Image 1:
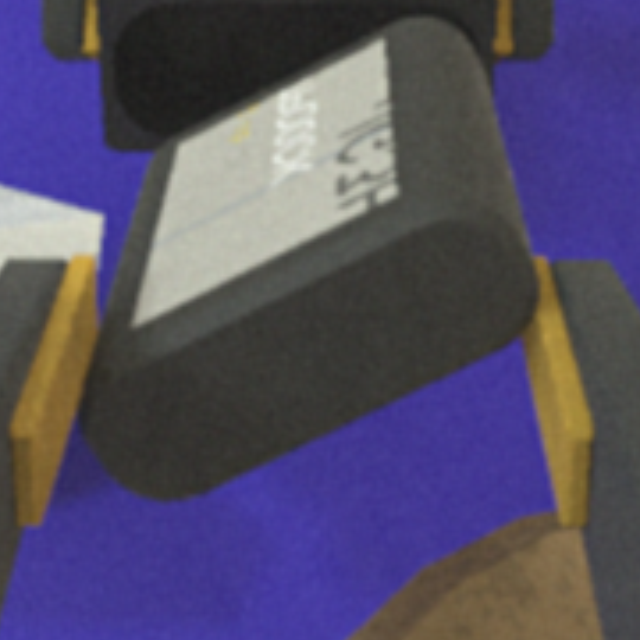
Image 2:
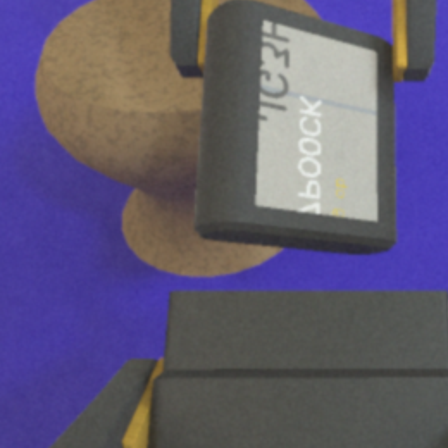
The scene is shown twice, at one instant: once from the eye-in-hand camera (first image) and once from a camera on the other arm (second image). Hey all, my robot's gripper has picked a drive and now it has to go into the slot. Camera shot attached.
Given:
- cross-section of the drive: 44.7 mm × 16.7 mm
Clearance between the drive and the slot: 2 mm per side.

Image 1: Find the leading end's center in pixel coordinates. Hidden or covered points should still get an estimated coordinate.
(315, 131)

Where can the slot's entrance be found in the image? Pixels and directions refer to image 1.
(297, 72)

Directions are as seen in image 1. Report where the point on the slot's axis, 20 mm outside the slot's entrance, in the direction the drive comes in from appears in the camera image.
(295, 156)

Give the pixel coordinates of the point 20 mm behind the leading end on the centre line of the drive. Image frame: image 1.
(312, 208)

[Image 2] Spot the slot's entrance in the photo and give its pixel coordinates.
(310, 303)

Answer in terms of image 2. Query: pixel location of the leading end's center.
(299, 243)

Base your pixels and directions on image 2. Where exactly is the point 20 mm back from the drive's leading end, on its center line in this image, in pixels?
(301, 153)

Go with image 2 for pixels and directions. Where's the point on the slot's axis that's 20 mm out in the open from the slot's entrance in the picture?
(310, 210)

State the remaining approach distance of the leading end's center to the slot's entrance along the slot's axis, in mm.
13 mm

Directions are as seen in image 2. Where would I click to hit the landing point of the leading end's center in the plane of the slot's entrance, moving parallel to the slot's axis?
(298, 305)

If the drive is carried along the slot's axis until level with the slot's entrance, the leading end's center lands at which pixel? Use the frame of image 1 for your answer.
(315, 79)

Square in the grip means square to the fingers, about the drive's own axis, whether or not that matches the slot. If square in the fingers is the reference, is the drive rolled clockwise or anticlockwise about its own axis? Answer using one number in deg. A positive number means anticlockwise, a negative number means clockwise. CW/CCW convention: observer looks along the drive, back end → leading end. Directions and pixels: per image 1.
29

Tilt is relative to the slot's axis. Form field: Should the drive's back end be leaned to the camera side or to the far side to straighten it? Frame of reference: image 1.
The back end should be leaned 7° to the far side.

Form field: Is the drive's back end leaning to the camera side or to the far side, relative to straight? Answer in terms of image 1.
The back end leans 7° to the camera side.

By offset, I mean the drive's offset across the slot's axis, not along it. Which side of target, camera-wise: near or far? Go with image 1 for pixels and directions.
Far.

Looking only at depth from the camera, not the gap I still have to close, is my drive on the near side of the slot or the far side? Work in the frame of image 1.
It's on the far side.

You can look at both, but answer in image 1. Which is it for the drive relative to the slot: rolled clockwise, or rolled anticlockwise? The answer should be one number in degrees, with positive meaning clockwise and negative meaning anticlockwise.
-29

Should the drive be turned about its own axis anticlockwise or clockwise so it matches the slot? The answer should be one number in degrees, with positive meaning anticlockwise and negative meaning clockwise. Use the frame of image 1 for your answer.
-29
